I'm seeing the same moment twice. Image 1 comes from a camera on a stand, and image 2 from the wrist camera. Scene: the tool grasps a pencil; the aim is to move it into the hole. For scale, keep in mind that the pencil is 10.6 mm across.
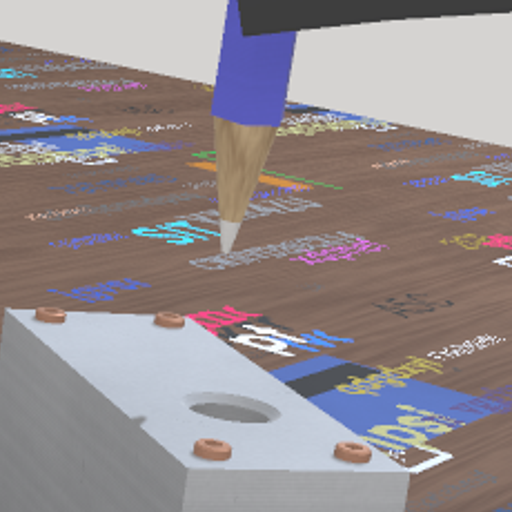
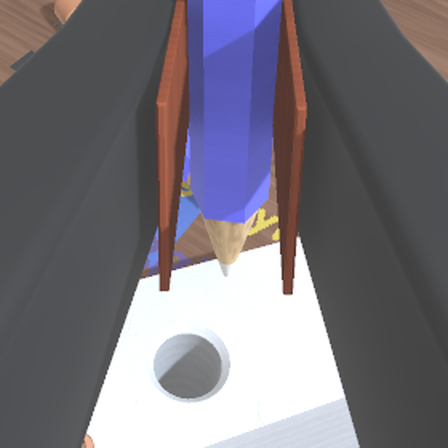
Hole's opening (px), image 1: [231, 407]
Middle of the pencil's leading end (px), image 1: [225, 252]
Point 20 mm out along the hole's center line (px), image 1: [252, 263]
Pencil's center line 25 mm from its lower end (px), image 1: [253, 73]
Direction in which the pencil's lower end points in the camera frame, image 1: [-0.13, 0.95, 0.28]
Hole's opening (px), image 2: [188, 361]
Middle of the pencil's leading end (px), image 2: [226, 273]
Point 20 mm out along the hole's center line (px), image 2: [202, 294]
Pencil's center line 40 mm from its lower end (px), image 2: [232, 81]
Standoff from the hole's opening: 20.4 mm
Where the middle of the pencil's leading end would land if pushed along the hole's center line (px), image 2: [210, 342]
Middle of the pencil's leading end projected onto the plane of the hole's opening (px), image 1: [204, 396]
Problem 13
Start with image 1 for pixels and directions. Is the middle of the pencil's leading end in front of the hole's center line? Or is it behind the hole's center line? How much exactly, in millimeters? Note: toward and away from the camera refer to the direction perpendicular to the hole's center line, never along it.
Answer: Behind, 3.3 mm
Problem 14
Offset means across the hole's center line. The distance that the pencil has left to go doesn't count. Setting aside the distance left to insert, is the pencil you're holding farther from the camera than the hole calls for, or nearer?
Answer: Farther
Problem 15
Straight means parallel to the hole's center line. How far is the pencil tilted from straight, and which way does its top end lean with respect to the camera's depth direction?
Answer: 7 degrees, top end toward the camera
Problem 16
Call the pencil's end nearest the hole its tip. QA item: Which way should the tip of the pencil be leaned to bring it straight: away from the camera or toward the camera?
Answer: The tip should be leaned 7° toward the camera.
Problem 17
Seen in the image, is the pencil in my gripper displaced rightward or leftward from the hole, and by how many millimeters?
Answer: Leftward, 3.8 mm
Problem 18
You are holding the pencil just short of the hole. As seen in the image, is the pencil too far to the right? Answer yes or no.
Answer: No
